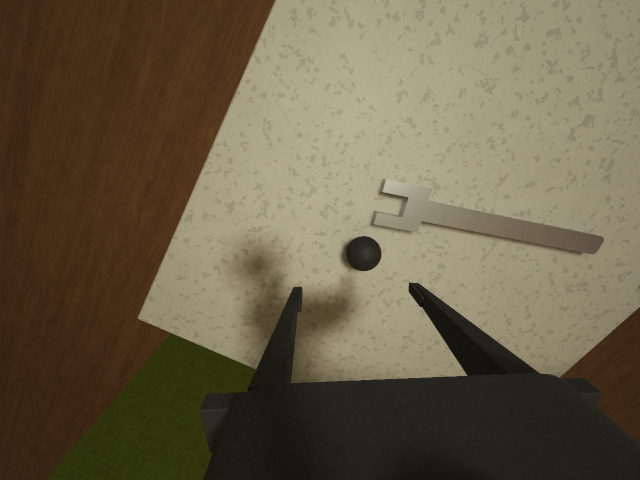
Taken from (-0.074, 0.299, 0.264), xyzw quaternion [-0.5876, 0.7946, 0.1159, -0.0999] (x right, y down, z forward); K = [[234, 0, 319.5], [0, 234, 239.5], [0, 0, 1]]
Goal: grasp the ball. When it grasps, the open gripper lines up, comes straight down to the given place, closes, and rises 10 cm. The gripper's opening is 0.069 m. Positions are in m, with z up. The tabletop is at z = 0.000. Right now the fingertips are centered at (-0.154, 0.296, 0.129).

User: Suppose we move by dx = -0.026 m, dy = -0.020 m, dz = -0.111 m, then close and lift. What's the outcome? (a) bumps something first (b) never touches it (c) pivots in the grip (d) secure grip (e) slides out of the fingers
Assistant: d

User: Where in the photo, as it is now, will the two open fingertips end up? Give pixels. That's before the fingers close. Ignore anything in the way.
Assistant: (331, 255) and (392, 253)

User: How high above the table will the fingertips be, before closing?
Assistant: 0.018 m
